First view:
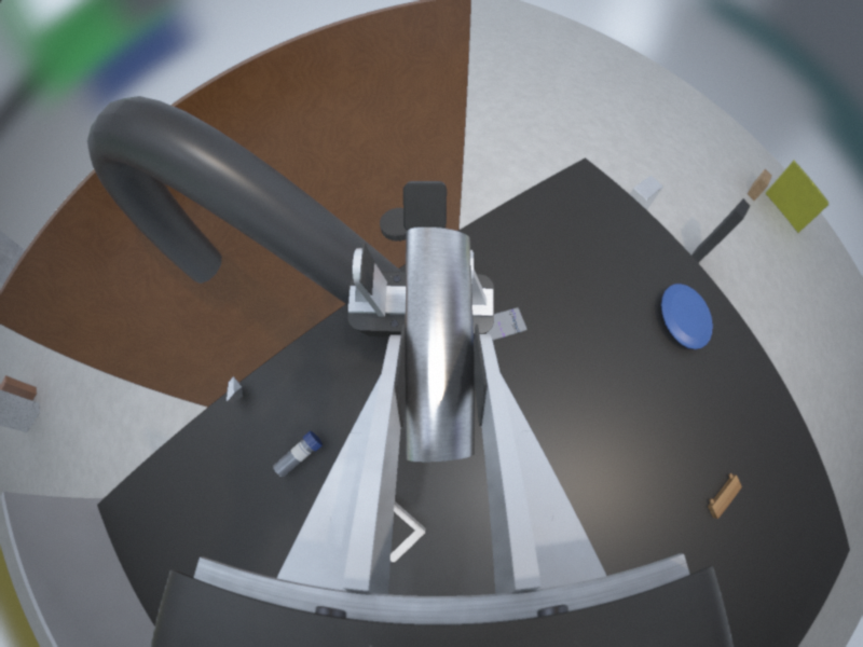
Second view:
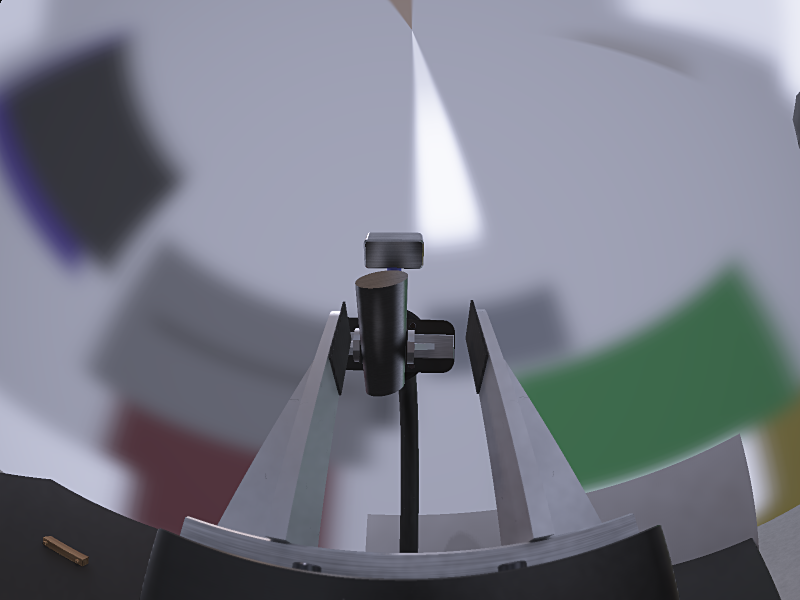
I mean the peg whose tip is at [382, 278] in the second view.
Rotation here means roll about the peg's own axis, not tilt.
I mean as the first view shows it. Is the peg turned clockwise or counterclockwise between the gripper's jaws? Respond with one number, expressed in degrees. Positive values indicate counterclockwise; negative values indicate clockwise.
-22

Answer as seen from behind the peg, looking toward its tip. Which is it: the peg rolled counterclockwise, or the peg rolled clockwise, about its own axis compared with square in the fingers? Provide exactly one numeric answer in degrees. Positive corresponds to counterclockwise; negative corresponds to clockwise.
-22
